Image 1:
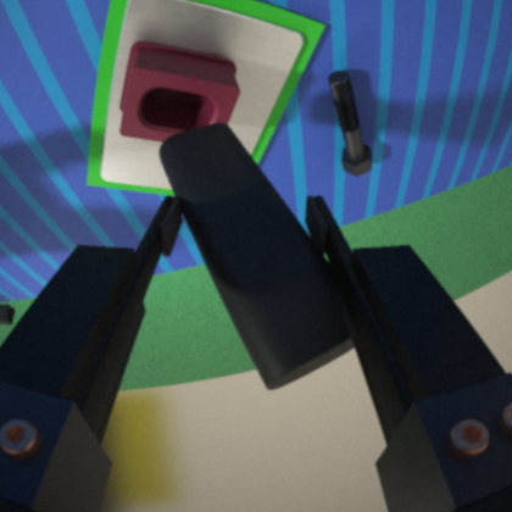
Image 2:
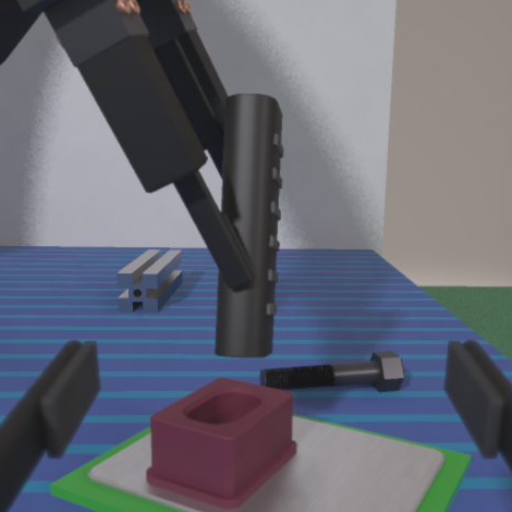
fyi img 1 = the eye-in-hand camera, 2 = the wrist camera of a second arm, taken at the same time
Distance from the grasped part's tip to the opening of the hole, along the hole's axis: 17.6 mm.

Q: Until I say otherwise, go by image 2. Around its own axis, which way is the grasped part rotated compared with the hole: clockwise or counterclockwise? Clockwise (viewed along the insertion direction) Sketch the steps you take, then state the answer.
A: Across its tip, its midline runs from (220,352) to (268,355)
Matched to the hole, that would run from (223,352) to (265,356)
So it's rolled about 21° counterclockwise
Answer: counterclockwise
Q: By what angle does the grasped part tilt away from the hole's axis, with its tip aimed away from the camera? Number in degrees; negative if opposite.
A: -14
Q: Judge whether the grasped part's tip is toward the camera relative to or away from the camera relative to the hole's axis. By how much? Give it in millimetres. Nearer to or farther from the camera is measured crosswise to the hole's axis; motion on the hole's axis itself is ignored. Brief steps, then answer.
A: Image 2: tip at (244,354), hole at (225,404)
Image 1: tip at (196,147), hole at (178,112)
Let g be the gap along the axis, d the offset away from image 2's camera, and s the offset to the right in image 2
s ≈ 7.0 mm
In image 2 it looks 18.1 mm out along the axis: 0.92 g + 0.39 d - 0.01 s = 18.1
In image 1 it looks 6.4 mm across the axis (right is positive): 0.97 d + 0.25 s = 6.4
Solving: g = 17.7 mm, d = 4.8 mm
Answer: away, 4.8 mm
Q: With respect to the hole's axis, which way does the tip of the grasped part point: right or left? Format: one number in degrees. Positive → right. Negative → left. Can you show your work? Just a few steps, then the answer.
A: Tip at (244,354)
50 mm back along its center line: (250,218)
If it were straight, that would be at (245,218)
The difference has a component of 5.4 px right
At about 2.78 px/mm, that's 5.4 / 2.78 = 1.9 mm
Its back end leans asin(1.9 / 50) = 2° that way, so its tip points left
Answer: -2
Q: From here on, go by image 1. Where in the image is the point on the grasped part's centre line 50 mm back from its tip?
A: (251,241)
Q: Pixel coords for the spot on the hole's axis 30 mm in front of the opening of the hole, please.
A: (181,158)
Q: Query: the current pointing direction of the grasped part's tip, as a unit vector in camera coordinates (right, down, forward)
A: [-0.42, -0.62, 0.67]
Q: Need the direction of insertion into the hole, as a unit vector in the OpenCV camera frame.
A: [-0.19, -0.67, 0.71]
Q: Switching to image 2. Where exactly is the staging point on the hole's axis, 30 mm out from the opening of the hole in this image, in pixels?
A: (225,325)
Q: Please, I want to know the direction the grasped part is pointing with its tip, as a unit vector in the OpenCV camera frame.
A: [-0.04, 1.00, -0.01]
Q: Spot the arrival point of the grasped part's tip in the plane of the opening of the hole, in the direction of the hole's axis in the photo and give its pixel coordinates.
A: (244,398)
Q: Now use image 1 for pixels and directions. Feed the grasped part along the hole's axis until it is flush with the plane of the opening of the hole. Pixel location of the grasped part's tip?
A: (193,122)
